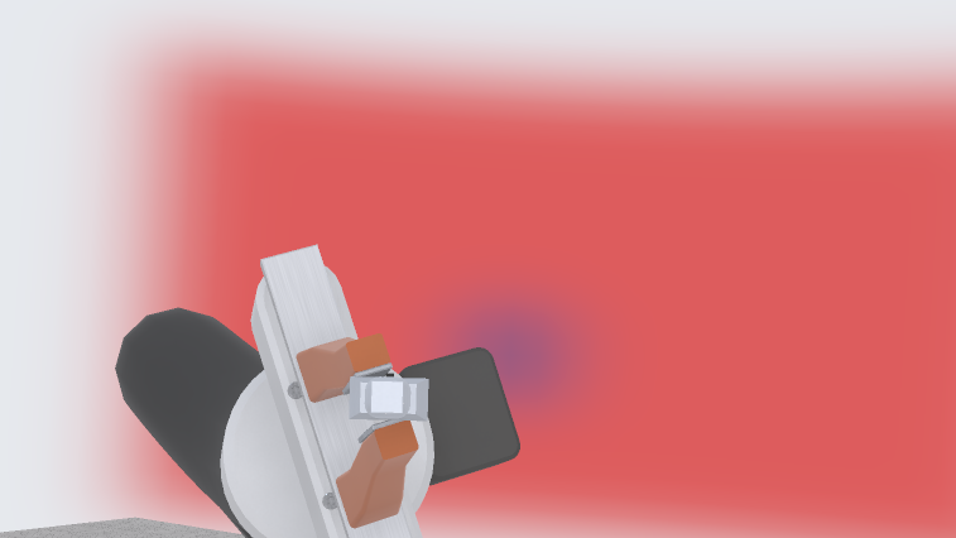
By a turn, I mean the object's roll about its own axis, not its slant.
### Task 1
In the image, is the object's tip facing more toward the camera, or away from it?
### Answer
toward
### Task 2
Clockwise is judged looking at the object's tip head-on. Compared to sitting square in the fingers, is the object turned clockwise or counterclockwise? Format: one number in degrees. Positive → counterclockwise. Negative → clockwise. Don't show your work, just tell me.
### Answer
-19.7
